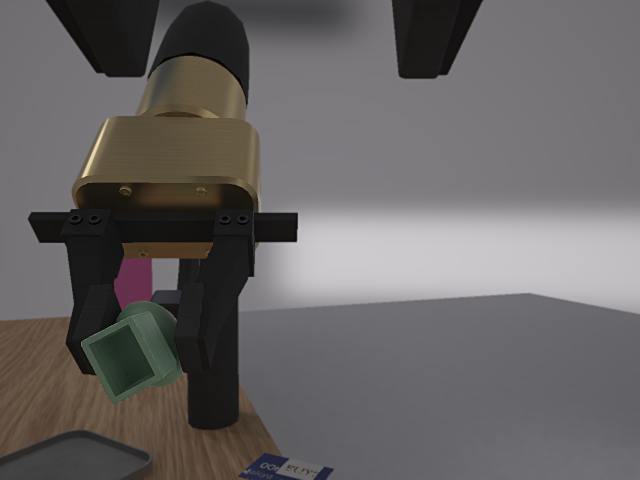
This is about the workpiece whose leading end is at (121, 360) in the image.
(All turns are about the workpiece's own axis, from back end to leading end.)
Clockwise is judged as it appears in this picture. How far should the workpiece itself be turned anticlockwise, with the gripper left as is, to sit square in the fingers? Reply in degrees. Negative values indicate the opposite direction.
-27

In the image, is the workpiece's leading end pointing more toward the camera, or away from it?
toward

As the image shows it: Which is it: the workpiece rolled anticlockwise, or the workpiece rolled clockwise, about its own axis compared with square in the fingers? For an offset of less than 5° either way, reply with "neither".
anticlockwise

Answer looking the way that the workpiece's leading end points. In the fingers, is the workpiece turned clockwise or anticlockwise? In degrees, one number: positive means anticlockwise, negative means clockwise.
-27
